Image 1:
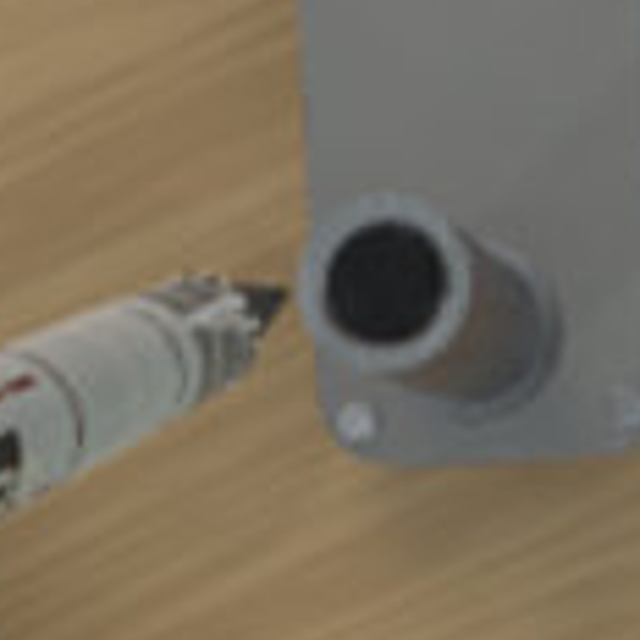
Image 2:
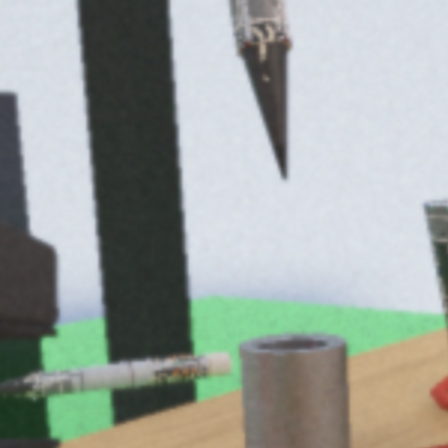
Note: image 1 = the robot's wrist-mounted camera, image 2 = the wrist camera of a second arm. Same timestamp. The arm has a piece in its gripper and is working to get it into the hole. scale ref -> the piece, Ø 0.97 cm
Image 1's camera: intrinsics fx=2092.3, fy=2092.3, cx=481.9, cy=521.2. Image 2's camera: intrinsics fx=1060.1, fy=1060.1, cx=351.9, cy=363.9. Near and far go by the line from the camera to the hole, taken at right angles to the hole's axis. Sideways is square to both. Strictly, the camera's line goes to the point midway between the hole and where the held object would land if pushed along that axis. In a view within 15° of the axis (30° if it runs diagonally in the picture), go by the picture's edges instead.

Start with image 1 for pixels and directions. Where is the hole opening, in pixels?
[382, 282]

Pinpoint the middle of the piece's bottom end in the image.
[284, 293]

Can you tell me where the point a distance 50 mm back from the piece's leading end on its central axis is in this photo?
[70, 397]

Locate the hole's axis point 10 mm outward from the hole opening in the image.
[357, 269]

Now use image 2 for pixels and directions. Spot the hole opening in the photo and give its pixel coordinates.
[293, 342]

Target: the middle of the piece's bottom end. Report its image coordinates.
[285, 180]

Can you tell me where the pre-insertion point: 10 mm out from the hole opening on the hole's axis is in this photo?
[290, 284]

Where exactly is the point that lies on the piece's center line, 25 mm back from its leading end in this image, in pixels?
[262, 36]

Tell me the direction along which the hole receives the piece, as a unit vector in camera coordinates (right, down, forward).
[0.04, 0.98, 0.21]

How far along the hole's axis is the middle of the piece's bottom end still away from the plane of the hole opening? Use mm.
27.2 mm

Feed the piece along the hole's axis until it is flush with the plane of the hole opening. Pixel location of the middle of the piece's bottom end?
[293, 337]

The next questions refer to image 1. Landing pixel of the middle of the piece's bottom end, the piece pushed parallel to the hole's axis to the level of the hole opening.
[361, 326]
